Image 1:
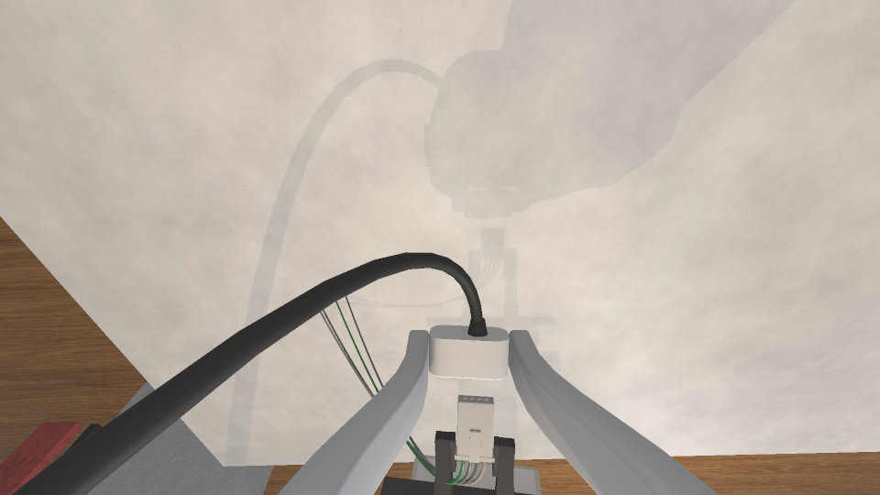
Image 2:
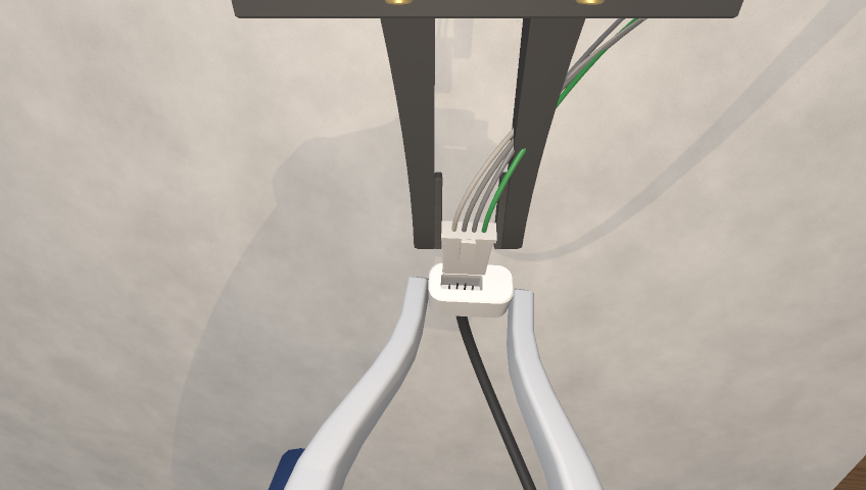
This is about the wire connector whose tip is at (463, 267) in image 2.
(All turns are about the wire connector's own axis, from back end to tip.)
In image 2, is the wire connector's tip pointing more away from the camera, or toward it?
away

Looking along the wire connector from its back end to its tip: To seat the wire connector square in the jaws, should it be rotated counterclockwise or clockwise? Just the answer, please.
counterclockwise

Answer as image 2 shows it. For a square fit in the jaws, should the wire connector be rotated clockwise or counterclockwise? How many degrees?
2.8 degrees counterclockwise
